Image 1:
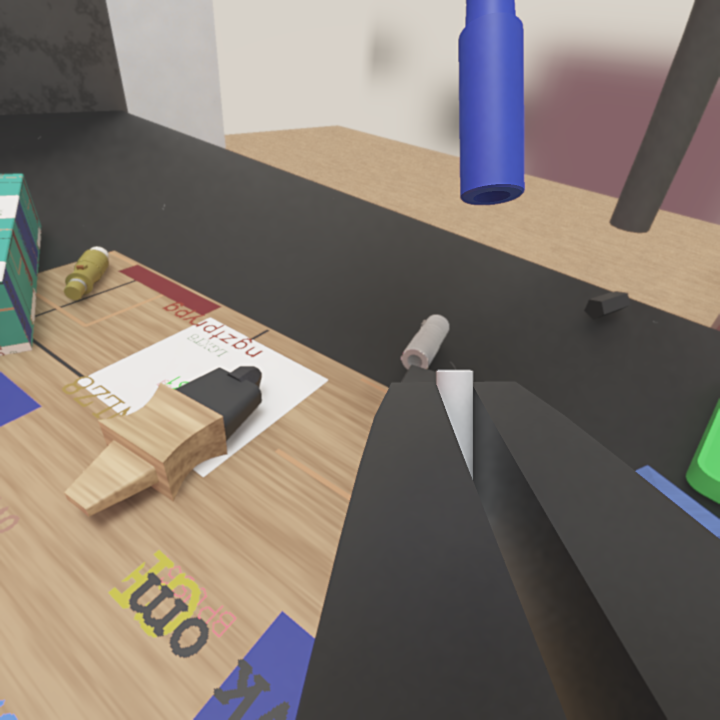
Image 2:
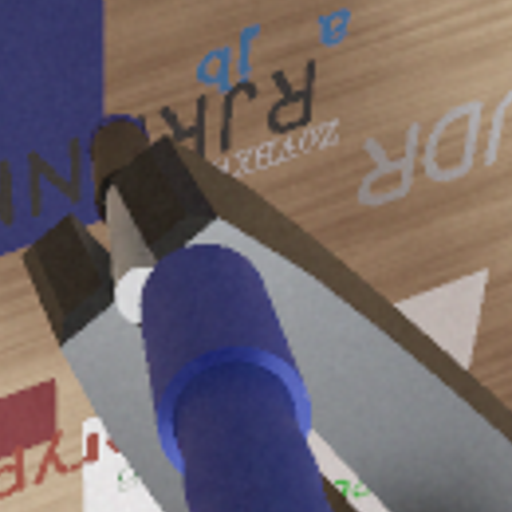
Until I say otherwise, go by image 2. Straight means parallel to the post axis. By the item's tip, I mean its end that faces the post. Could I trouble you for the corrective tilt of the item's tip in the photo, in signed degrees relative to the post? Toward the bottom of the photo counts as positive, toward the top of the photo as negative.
+2°
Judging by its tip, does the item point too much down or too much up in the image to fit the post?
up
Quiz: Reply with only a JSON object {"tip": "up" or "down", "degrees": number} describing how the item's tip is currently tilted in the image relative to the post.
{"tip": "up", "degrees": 2}
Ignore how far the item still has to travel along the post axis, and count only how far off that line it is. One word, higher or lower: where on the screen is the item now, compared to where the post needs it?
higher
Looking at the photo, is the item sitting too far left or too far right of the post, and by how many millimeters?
Too far right, 3 mm
